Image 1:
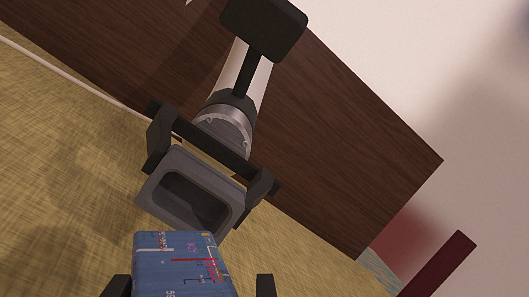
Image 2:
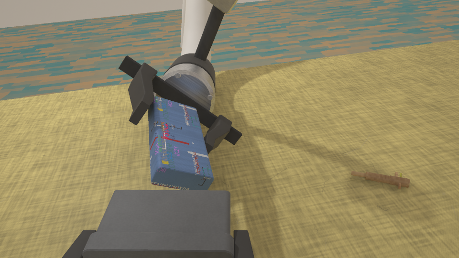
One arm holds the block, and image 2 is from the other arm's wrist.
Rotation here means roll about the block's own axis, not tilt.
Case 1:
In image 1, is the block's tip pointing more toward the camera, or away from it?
away
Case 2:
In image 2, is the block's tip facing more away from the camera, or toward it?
toward
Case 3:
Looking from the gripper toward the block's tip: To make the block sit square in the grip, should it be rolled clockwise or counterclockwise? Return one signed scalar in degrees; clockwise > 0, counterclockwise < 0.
-10
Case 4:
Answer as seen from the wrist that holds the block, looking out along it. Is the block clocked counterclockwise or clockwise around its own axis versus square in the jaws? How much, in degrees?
10° clockwise
